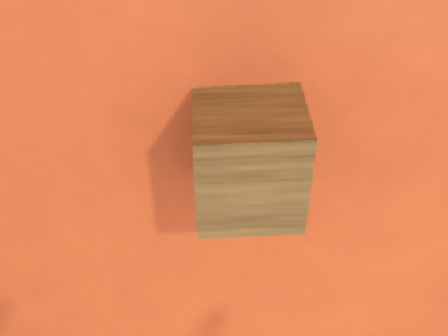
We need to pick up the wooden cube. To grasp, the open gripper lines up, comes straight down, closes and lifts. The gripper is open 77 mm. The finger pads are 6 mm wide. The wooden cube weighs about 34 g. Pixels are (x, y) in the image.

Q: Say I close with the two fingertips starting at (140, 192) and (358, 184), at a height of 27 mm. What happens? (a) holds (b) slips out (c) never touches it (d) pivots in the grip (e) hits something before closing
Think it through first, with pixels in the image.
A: Way in: clear.
The fingers overlap it by 12 mm from their tips.
Width at the pads: 37 mm
Once gripped, the pads press on it head-on.
Weight: about 34 g
Center of mass: (248, 160), 7 mm horizontally from the middle of where it's gripped
The pads can hold that.
Answer: a
